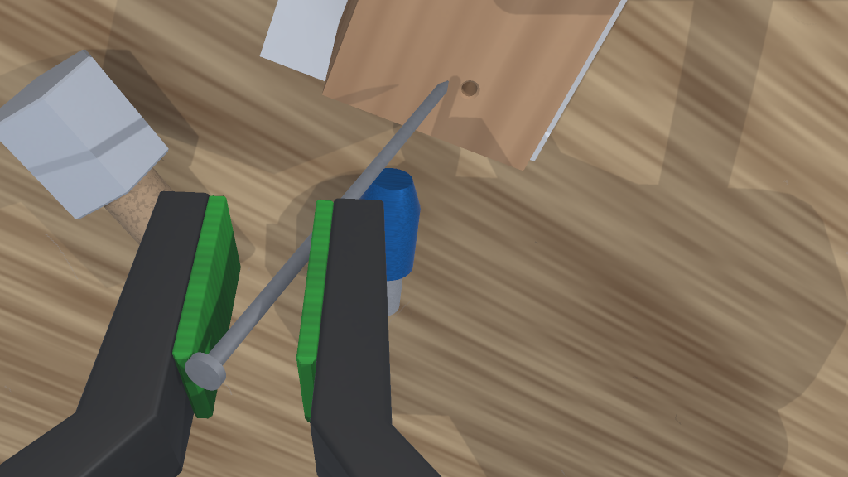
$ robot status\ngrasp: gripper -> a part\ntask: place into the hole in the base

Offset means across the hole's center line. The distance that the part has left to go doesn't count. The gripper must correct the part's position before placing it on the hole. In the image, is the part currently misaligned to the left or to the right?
To the left
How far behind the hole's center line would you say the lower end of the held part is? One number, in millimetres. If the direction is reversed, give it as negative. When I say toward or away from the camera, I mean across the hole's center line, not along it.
-4.3
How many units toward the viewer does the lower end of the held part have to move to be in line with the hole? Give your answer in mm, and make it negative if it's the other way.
-4.3
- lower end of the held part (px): (447, 81)
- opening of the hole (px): (469, 90)
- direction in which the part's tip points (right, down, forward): [0.37, -0.56, 0.75]
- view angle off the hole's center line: 25°
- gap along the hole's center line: 5.4 mm
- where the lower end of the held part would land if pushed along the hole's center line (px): (447, 67)
